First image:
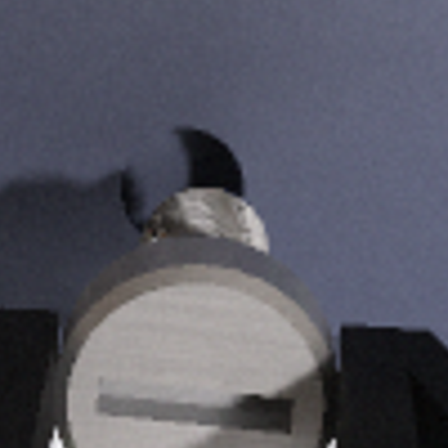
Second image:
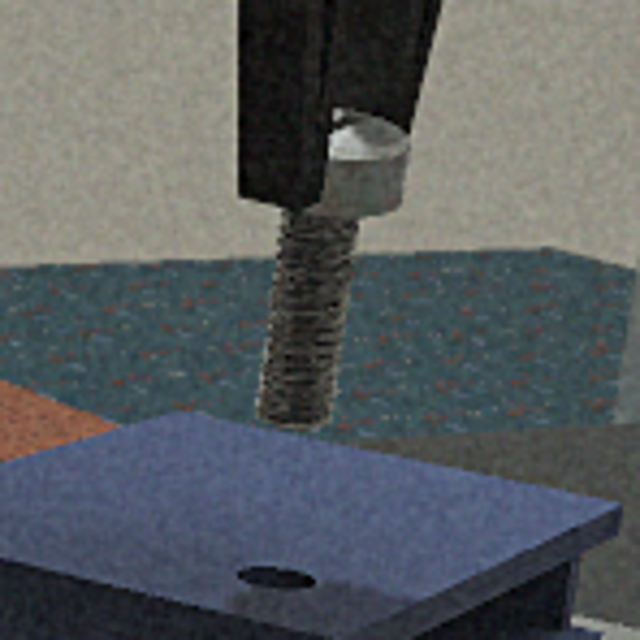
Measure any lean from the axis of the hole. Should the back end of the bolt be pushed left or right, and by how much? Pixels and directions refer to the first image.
Right, 8°
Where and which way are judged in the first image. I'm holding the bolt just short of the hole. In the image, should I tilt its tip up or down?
Down
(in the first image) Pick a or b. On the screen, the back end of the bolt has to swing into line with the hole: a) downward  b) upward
b
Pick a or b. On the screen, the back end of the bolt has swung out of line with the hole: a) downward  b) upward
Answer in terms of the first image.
a
